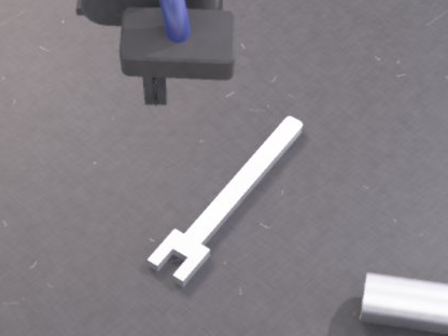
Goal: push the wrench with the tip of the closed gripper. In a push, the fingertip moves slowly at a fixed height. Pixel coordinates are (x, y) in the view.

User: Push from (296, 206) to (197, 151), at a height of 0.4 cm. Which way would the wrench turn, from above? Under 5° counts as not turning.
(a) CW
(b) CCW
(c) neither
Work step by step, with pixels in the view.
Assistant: In the view, it goes mostly left.
The center of mass is at (227, 202).
The push's line passes above the center of mass.
Pushing left, above the center of mass, turns it counterclockwise.
Answer: b
